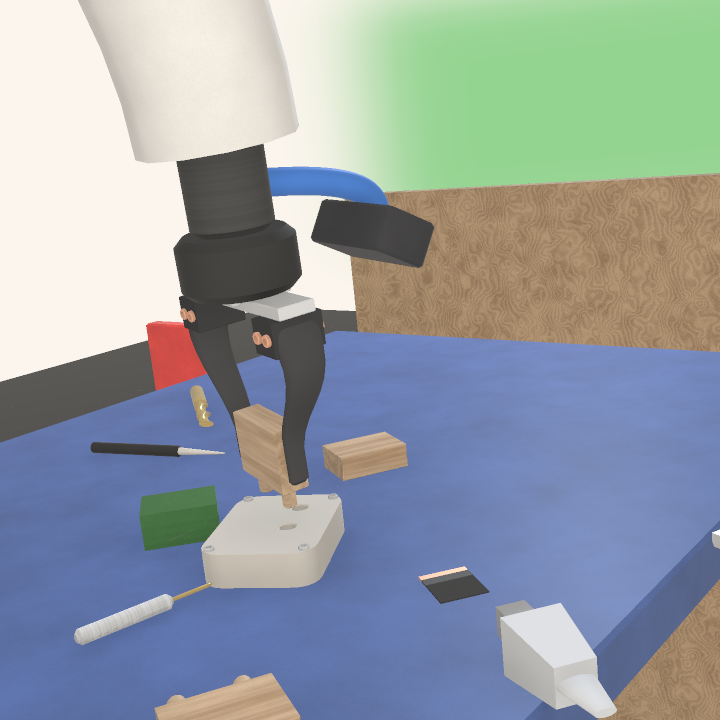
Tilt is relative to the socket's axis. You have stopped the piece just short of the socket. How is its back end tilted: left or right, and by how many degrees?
Left, 2°

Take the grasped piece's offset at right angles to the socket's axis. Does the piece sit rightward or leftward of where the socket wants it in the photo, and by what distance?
Leftward, 6.5 mm

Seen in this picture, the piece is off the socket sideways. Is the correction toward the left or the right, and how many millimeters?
Toward the right, 6.5 mm

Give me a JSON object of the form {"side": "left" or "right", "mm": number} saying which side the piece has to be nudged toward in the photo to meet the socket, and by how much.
{"side": "right", "mm": 6.5}

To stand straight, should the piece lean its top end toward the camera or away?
away

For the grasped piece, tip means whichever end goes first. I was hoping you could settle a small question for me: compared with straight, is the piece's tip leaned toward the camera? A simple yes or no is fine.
No

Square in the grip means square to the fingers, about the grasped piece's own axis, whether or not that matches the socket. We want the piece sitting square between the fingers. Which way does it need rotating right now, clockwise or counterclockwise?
It needs rotating counterclockwise, by 3°.

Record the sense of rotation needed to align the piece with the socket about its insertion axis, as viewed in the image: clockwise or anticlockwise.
clockwise

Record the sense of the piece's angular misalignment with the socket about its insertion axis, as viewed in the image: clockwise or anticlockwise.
anticlockwise
